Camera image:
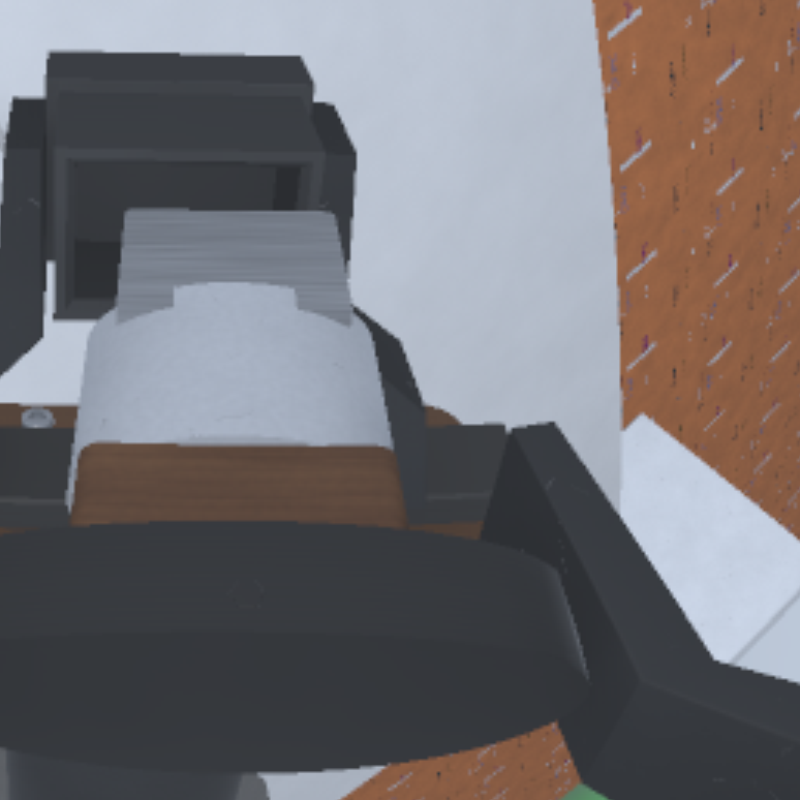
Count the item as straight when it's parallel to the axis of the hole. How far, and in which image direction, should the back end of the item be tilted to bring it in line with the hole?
5° to the right
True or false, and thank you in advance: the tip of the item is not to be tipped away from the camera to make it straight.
False
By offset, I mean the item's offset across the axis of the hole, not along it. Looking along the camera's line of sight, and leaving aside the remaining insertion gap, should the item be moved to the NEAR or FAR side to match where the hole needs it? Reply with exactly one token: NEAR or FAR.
NEAR
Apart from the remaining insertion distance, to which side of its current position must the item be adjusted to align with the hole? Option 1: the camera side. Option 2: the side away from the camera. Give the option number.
1
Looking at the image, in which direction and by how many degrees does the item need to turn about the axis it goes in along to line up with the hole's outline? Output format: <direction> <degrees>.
clockwise 3
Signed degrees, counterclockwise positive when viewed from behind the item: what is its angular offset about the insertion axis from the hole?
+3
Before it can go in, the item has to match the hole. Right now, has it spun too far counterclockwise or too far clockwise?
counterclockwise
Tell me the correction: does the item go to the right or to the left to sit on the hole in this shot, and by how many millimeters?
To the left, 4 millimeters
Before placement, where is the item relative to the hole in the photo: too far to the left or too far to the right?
It's too far to the right.
